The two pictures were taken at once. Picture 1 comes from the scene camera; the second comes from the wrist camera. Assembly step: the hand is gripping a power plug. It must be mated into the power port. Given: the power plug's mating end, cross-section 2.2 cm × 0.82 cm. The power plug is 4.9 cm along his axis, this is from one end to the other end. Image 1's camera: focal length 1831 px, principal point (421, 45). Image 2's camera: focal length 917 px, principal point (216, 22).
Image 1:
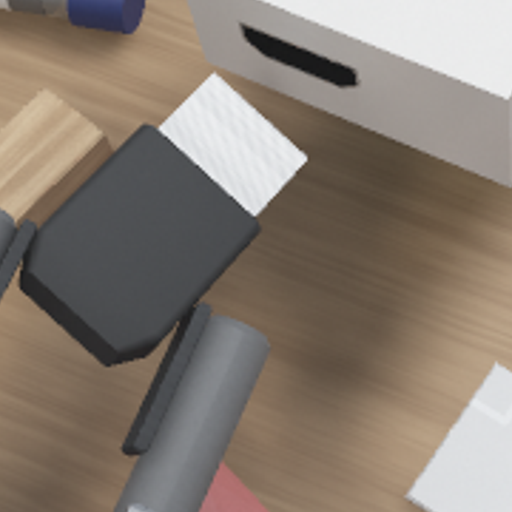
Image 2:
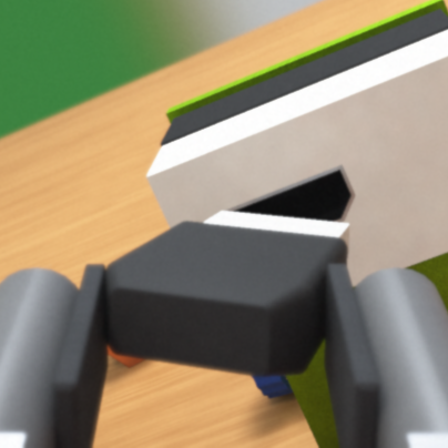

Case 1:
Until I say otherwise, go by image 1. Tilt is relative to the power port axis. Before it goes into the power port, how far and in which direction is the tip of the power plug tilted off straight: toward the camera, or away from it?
11° away from the camera

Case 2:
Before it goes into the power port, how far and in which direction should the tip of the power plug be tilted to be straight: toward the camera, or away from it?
11° toward the camera

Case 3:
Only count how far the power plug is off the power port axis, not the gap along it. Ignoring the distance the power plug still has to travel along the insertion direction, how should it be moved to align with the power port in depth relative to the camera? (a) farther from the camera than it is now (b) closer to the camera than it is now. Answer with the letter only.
a

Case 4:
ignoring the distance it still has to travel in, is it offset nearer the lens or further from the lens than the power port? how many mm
nearer the lens, 0.8 mm

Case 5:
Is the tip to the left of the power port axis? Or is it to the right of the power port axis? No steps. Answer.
Left

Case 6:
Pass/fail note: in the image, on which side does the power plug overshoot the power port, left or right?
Left

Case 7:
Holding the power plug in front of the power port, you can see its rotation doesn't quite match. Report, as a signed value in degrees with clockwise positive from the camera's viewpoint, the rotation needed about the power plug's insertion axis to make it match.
-24 degrees

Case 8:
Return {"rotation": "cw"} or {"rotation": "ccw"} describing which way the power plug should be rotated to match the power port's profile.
{"rotation": "ccw"}

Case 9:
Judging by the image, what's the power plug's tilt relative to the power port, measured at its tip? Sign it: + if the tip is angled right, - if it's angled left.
11°

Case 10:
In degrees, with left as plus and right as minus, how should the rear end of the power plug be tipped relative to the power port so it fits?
-11°
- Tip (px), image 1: (254, 124)
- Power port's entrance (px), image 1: (300, 59)
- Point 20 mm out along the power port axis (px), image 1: (246, 150)
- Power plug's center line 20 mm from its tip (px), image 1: (182, 198)
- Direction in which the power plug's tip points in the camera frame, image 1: [0.54, -0.60, 0.59]
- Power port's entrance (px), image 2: (292, 212)
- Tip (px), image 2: (283, 241)
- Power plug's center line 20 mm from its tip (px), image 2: (252, 270)
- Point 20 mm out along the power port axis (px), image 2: (290, 257)
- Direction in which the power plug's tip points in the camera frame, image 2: [0.30, 0.02, 0.95]
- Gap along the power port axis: 0.0154 m
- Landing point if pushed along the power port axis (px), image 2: (286, 208)
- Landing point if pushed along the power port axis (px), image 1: (295, 54)

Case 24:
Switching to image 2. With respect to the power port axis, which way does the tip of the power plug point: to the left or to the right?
Right

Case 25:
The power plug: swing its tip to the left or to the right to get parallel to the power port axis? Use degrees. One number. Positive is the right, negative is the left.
-12
